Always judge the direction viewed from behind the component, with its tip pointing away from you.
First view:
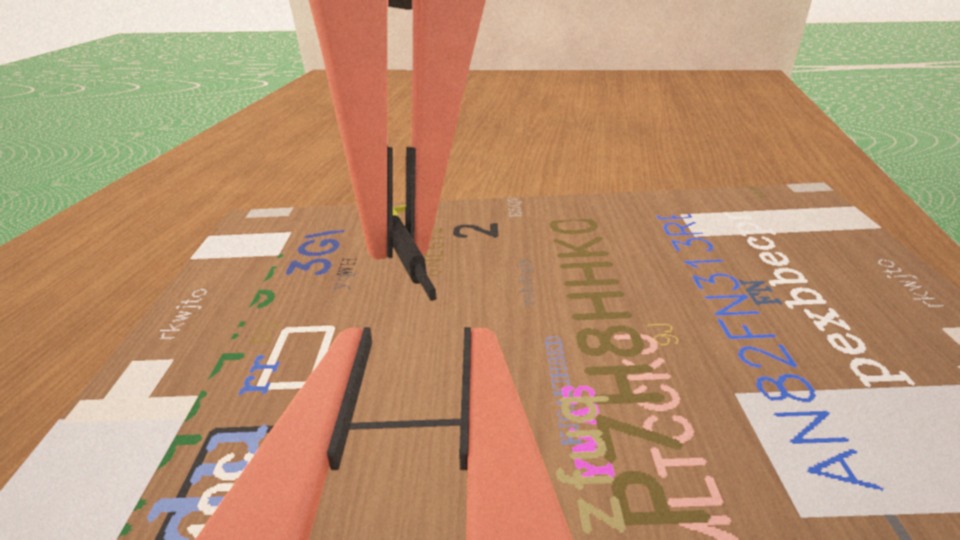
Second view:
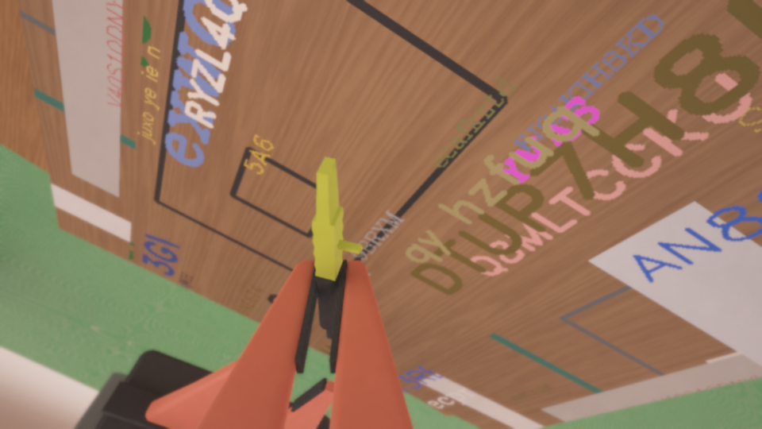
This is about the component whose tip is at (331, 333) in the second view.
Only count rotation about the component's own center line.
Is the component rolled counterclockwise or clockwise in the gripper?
clockwise
